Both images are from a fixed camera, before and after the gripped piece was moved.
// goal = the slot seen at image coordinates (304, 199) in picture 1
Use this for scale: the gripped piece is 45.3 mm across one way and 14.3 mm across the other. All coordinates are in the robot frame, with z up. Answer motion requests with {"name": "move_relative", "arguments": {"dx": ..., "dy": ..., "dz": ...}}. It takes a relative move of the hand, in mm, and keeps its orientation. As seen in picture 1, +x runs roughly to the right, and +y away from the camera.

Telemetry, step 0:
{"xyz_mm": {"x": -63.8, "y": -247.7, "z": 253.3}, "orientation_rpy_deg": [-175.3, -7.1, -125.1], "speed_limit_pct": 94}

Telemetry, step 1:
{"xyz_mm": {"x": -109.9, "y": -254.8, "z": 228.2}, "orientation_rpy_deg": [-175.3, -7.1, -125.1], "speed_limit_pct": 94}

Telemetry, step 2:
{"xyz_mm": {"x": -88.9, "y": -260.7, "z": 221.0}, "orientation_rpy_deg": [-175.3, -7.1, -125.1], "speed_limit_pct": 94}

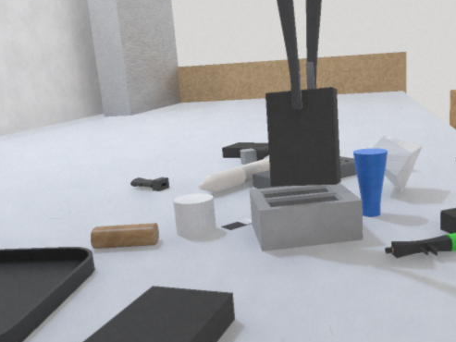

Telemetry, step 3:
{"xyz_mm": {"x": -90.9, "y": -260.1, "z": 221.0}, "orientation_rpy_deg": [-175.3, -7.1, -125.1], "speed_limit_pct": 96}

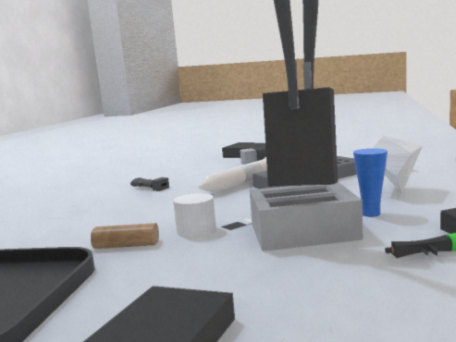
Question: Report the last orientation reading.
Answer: [-175.3, -7.1, -125.1]

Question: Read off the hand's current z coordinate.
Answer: 221.0

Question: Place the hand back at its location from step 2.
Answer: {"name": "move_relative", "arguments": {"dx": 2.0, "dy": -0.6, "dz": 0.0}}

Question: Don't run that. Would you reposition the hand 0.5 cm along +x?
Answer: {"name": "move_relative", "arguments": {"dx": 5.0, "dy": 0.0, "dz": 0.0}}
